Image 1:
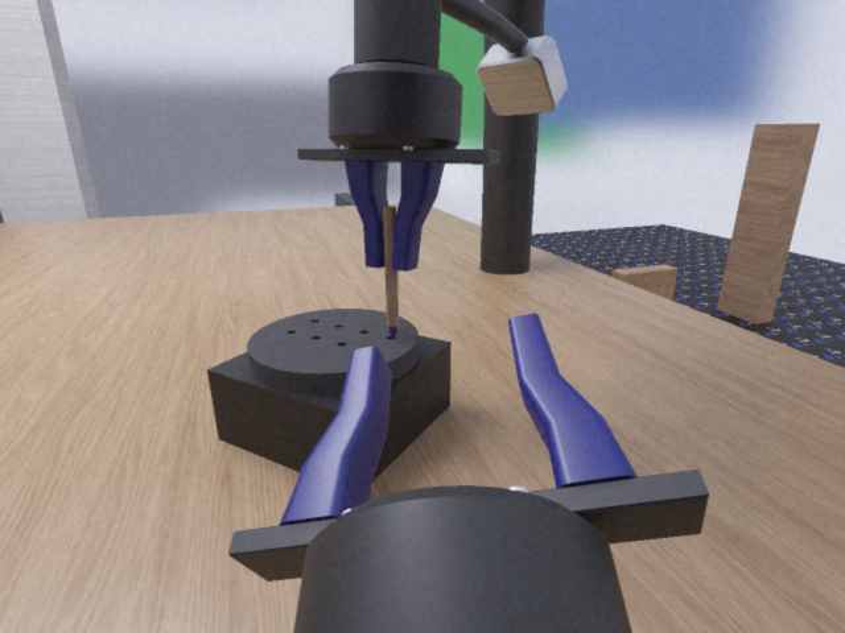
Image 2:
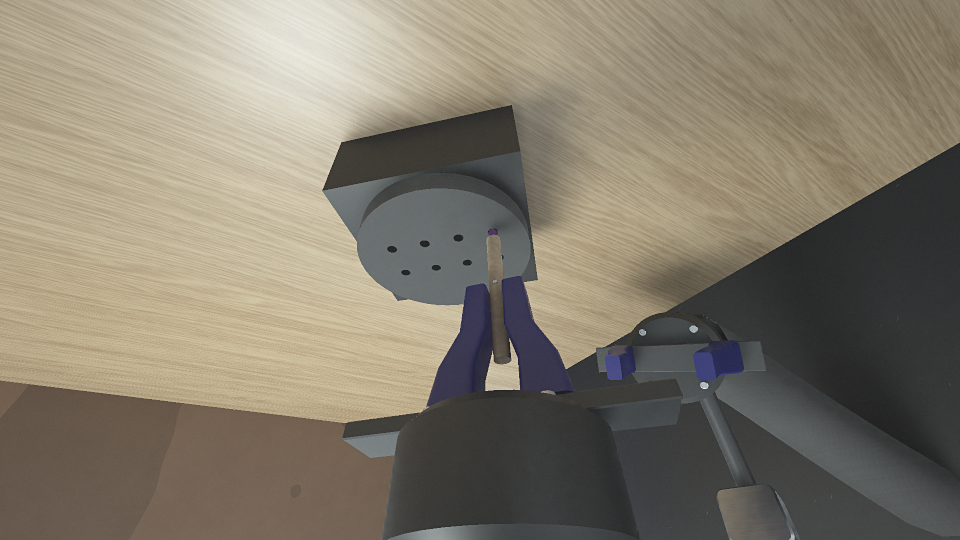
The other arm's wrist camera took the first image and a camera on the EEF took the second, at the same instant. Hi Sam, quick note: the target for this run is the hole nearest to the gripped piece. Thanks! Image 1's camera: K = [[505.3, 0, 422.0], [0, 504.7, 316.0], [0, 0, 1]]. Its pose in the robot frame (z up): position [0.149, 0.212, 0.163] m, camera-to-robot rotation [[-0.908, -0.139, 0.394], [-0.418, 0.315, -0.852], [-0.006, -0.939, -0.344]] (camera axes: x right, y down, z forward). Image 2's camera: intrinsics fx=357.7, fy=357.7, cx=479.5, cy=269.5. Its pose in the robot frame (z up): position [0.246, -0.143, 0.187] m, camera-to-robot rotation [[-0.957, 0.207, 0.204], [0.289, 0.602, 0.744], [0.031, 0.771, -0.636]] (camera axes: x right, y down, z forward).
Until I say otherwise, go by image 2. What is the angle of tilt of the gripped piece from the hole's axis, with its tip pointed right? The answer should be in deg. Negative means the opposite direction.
0
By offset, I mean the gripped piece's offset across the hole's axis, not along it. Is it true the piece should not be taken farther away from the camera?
No
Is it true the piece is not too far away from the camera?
Yes
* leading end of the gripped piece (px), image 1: (393, 335)
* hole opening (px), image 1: (391, 337)
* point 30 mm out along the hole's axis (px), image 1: (389, 285)
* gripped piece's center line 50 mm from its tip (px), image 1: (390, 247)
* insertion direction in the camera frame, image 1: [0.01, 0.94, 0.34]
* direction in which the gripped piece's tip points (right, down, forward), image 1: [0.01, 0.94, 0.34]
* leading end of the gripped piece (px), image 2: (492, 230)
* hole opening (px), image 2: (493, 232)
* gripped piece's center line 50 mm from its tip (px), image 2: (499, 314)
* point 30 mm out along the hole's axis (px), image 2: (496, 278)
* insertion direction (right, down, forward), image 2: [-0.03, -0.77, 0.64]
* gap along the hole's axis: 0.7 mm
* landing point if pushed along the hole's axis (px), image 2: (492, 229)
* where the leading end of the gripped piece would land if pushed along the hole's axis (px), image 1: (393, 336)
